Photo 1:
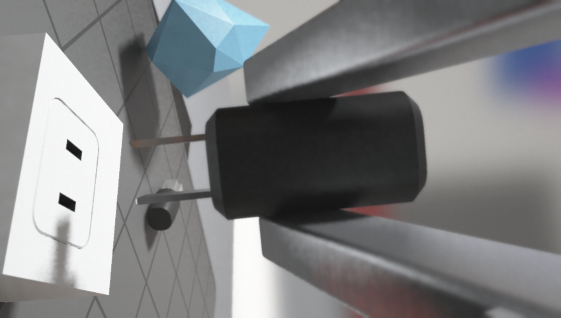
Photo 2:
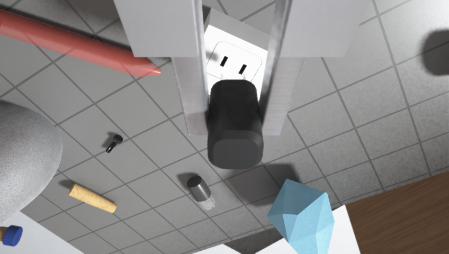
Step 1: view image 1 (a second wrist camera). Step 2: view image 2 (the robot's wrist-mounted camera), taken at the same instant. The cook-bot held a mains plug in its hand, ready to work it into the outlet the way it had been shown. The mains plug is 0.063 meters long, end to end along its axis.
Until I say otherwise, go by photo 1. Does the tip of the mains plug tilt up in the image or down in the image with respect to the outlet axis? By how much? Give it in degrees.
1 deg down

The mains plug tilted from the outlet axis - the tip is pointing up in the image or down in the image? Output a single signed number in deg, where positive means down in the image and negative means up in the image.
+1

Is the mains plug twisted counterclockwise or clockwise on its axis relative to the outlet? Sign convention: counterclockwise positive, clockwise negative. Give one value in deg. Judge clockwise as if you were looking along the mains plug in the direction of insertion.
+25

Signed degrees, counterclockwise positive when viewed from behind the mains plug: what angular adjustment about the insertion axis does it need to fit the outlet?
-25

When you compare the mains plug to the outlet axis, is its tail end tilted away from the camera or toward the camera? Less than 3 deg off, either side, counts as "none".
none

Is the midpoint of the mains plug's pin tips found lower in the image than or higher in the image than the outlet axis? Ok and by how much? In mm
0.3 mm lower
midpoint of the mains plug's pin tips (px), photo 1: (136, 172)
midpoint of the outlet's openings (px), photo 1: (71, 175)
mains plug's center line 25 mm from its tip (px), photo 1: (246, 161)
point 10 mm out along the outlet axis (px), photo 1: (114, 172)
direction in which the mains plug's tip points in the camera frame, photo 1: [-1.00, 0.10, -0.01]
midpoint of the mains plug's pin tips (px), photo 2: (232, 78)
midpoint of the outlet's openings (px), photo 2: (233, 65)
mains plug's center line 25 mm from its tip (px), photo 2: (233, 103)
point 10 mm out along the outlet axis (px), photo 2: (233, 73)
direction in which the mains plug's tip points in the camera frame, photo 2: [0.00, -0.64, 0.77]
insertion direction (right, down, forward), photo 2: [0.02, -0.62, 0.78]
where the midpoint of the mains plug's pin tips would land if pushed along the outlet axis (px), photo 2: (232, 65)
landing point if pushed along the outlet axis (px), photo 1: (71, 177)
